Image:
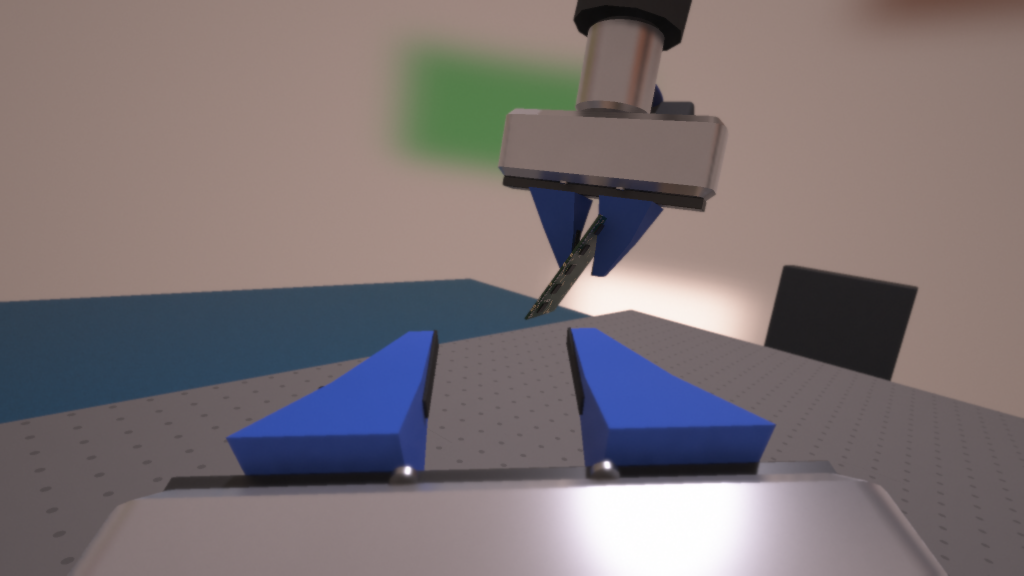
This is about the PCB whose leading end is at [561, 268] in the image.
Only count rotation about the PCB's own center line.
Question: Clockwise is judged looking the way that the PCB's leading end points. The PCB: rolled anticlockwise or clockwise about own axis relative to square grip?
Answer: anticlockwise
